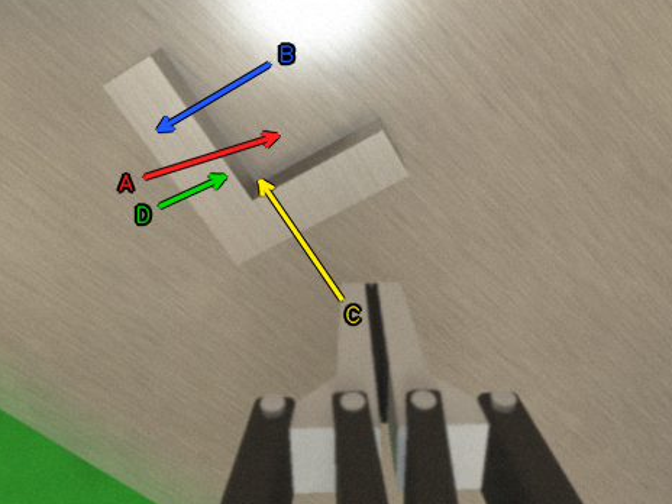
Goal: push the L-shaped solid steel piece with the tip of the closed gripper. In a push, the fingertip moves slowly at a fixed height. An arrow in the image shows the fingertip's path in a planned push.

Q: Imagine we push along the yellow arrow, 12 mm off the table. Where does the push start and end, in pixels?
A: From (341, 298) to (260, 181)

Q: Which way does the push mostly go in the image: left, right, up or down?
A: up

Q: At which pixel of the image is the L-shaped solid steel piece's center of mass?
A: (253, 168)

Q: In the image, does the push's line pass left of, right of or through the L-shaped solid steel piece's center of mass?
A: Through it

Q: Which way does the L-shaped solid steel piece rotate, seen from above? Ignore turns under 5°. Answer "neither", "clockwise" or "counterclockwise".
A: neither
